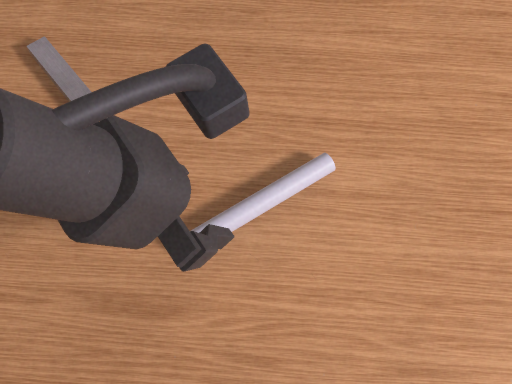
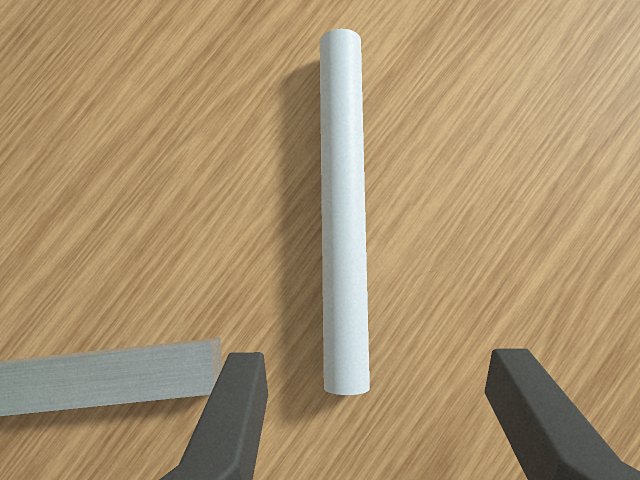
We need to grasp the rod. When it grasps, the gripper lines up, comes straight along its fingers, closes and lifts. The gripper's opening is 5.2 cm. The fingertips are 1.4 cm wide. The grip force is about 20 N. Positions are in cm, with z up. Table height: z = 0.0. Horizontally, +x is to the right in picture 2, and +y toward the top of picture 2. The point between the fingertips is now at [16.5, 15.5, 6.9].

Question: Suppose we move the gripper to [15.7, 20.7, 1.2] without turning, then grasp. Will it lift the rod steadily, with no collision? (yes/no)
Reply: yes

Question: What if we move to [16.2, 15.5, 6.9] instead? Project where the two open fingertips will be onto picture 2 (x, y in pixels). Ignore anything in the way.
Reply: [251, 375] and [473, 372]

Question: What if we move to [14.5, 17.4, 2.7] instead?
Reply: [231, 289] and [378, 287]
